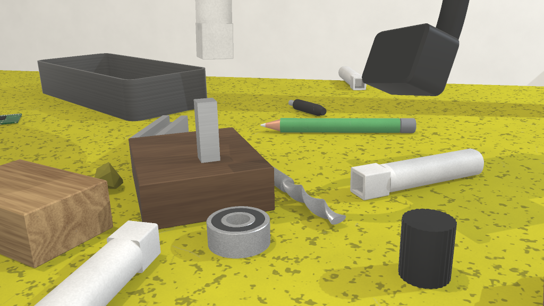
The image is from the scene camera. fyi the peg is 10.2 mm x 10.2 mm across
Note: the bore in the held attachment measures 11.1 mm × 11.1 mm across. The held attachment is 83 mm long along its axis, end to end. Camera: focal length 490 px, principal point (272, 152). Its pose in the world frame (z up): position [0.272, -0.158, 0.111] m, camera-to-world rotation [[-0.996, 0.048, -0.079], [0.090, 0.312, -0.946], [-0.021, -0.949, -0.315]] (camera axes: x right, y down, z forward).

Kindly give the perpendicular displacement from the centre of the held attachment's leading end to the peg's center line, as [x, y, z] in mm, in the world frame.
[6.6, -12.0, 0.0]
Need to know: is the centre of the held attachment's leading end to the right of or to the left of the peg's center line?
right
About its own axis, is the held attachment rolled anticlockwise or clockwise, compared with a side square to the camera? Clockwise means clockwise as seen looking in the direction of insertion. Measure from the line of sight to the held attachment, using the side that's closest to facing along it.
anticlockwise
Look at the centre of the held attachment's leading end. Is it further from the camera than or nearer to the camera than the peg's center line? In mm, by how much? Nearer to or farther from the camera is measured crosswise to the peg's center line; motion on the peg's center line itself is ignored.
Hard to tell from this view: somewhere between 14 mm nearer and 3 mm nearer. A closer look or another angle would help.
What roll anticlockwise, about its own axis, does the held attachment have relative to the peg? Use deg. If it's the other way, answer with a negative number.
1
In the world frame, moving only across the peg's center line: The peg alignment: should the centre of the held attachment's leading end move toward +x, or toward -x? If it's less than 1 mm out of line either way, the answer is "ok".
+x
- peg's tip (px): (205, 100)
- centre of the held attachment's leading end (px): (214, 57)
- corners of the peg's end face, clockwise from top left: (193, 99), (212, 97), (216, 101), (197, 103)
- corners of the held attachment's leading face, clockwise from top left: (196, 56), (225, 56), (234, 58), (202, 59)
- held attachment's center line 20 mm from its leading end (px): (213, 14)
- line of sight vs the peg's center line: 78°
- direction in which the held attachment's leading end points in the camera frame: [-0.01, 0.96, 0.28]
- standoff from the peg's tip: 23 mm
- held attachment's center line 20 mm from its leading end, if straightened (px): (212, 15)
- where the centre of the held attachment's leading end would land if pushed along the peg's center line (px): (217, 104)
